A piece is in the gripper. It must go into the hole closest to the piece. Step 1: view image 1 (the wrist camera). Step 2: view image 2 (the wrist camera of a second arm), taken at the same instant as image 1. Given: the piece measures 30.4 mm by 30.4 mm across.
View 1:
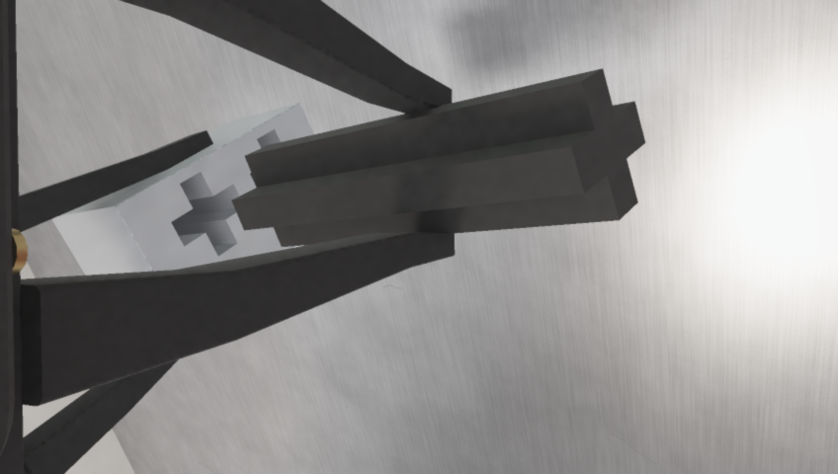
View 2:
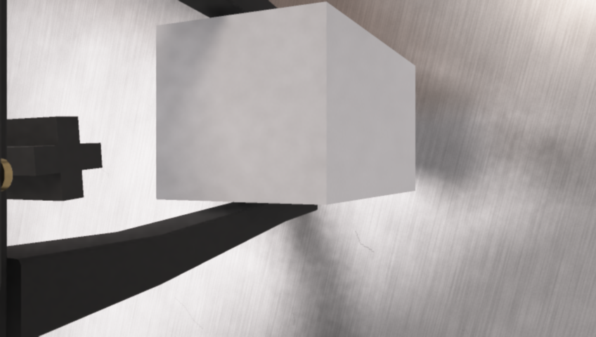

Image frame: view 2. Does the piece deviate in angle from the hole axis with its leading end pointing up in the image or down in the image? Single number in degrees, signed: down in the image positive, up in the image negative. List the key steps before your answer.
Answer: Leading end at (70, 158)
30 mm back along its center line: (14, 158)
If it were straight, that would be at (14, 158)
The difference has a component of 0.0 px up in the image
At about 2.58 px/mm, that's 0.0 / 2.58 = 0.0 mm
Its tail end leans asin(0.0 / 30) = 0° that way
Answer: 0
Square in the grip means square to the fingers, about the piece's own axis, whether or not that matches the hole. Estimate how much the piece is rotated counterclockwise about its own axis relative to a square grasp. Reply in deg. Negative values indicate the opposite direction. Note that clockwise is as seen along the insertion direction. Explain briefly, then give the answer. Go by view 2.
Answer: Across its leading end, its midline runs from (67, 116) to (73, 199)
Square in the fingers, that would run from (53, 119) to (86, 193)
So it's rolled about 24° counterclockwise
Answer: 24
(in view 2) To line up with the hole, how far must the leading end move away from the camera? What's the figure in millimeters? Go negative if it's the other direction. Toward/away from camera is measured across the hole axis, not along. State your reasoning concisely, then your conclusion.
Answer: View 2: leading end at (70, 158), hole at (215, 137)
View 1: leading end at (274, 196), hole at (209, 214)
Let g be the gap along the axis, d the offset away from view 2's camera, and s the offset downward in view 2
s ≈ 6.3 mm
In view 2 it looks 52.5 mm out along the axis: 0.83 g - 0.56 d + 0.01 s = 52.5
In view 1 it looks 20.2 mm out along the axis: 0.54 g + 0.8 d - 0.27 s = 20.2
Solving: g = 56.1 mm, d = -10.5 mm
Answer: 10.5
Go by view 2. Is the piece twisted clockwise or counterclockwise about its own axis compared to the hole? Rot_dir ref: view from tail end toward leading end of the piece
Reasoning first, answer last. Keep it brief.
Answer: Across its leading end, its midline runs from (67, 116) to (73, 199)
Matched to the hole, that would run from (70, 116) to (70, 199)
So it's rolled about 5° clockwise
Answer: clockwise
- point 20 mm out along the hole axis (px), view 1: (240, 209)
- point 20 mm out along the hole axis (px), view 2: (167, 138)
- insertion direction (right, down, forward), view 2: [0.90, 0.00, -0.43]
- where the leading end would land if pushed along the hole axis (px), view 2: (197, 156)
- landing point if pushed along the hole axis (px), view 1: (180, 210)
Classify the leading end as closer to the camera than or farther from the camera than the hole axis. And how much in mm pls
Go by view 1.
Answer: closer, 11.7 mm
